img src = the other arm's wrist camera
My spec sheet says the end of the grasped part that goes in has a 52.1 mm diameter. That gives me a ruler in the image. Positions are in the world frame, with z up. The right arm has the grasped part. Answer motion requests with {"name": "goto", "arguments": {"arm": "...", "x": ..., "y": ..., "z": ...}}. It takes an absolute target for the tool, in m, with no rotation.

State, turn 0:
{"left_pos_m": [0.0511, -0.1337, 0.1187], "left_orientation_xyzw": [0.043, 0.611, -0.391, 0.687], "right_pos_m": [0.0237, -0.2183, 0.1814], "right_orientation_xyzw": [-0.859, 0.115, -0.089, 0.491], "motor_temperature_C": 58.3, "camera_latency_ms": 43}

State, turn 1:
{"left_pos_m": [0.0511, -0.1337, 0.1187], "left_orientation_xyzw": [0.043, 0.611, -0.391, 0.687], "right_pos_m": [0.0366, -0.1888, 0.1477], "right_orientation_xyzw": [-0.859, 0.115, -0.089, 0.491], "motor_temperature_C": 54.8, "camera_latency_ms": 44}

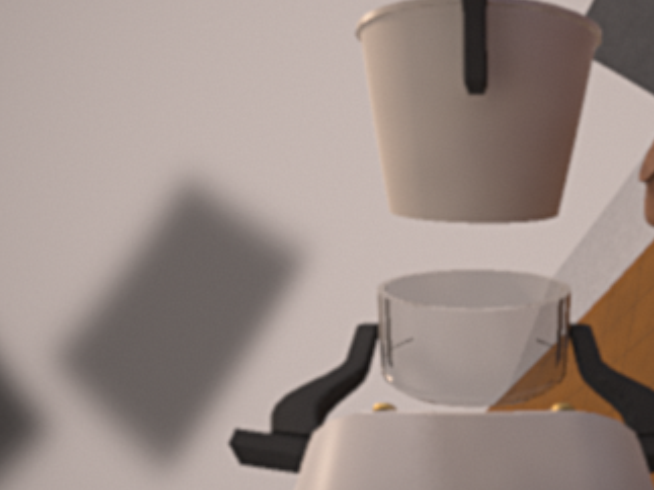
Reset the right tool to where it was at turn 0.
{"name": "goto", "arguments": {"arm": "right", "x": 0.0237, "y": -0.2183, "z": 0.1814}}

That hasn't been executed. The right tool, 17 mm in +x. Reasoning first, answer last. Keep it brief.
Now at [0.0366, -0.1888, 0.1477]
Move by [0.0170, 0.0000, 0.0000]
x: 0.0366 + 0.0170 = 0.0536
y: -0.1888 + 0.0000 = -0.1888
z: 0.1477 + 0.0000 = 0.1477
Answer: {"name": "goto", "arguments": {"arm": "right", "x": 0.0536, "y": -0.1888, "z": 0.1477}}

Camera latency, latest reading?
44 ms
